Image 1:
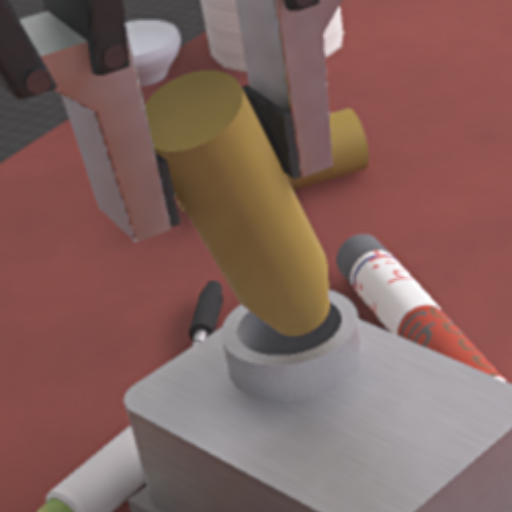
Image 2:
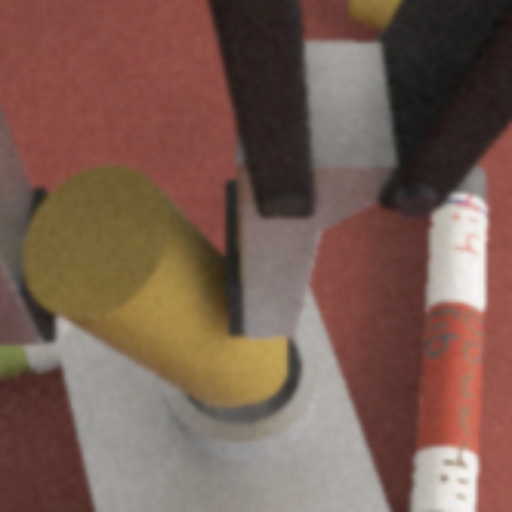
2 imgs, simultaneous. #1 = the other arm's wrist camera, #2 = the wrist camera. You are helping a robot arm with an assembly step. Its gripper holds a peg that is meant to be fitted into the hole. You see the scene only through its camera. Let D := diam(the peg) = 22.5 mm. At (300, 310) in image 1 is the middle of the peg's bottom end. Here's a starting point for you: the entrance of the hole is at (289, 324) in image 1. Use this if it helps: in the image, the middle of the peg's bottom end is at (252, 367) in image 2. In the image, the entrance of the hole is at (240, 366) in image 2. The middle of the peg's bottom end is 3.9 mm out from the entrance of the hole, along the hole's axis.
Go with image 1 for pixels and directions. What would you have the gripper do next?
Tilt the peg's top 13° right and 16° away from the camera, pivoting on its bottom. Move the peg 3.0 mm left. Then slide it straight in.
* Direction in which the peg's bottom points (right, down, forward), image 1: [0.24, 0.58, 0.78]
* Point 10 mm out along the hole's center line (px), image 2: (239, 345)
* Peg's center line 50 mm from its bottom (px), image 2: (147, 283)
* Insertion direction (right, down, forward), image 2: [0.00, 0.38, 0.93]
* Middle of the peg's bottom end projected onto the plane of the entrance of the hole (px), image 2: (252, 375)
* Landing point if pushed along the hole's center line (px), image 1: (302, 324)
